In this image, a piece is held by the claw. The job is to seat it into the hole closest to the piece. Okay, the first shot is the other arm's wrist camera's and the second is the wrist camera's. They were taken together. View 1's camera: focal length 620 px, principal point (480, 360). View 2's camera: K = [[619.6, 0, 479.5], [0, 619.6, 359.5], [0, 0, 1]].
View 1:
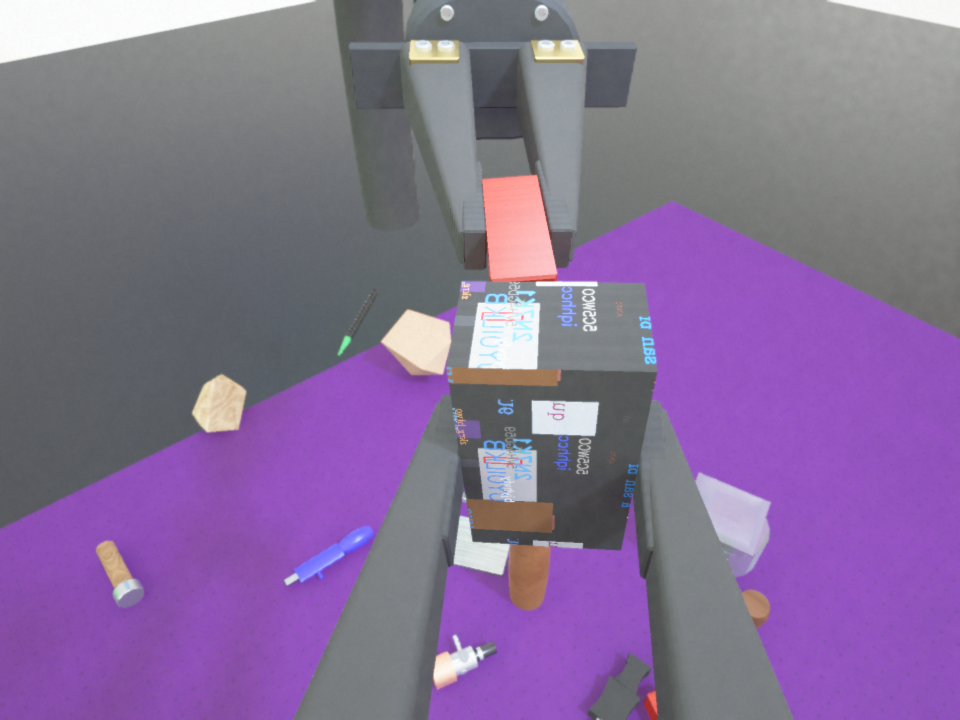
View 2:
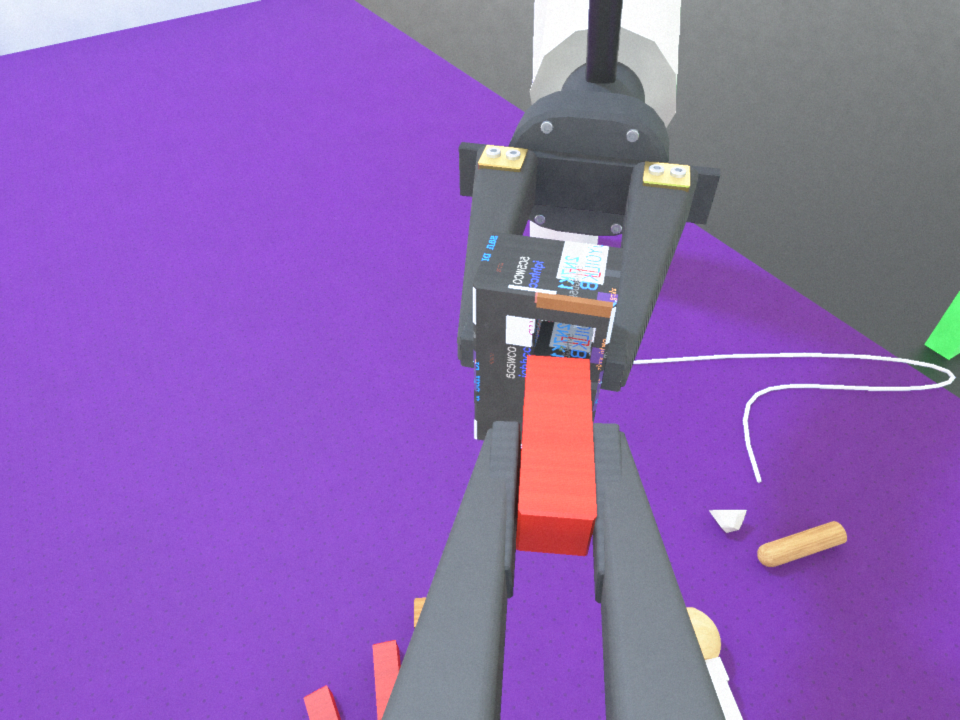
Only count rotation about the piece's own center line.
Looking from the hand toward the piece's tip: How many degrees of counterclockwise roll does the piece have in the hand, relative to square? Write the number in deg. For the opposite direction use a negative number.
-4.4
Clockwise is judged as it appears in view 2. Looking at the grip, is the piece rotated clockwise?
Yes
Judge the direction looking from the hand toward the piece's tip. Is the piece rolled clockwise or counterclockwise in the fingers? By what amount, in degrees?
Clockwise, 4.4°
